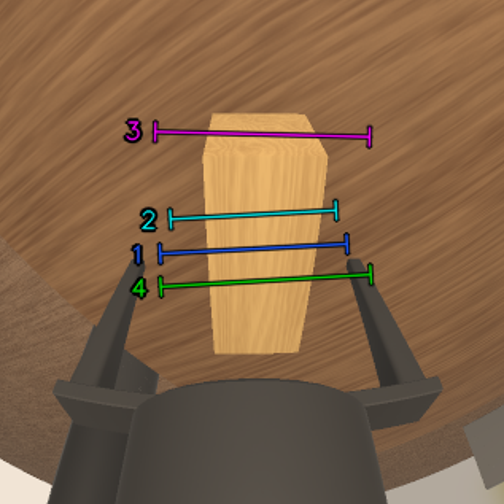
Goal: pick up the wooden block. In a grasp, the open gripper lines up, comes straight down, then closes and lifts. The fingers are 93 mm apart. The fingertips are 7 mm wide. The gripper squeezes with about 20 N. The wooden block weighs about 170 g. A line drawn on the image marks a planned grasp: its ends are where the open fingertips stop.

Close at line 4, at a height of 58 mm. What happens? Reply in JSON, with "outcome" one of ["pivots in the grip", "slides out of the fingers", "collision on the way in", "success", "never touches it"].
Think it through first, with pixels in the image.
Open fingertips: (160, 286) and (370, 274)
Way in: clear.
Between the pads: nothing. They close 6 mm short of it.
Answer: {"outcome": "never touches it"}
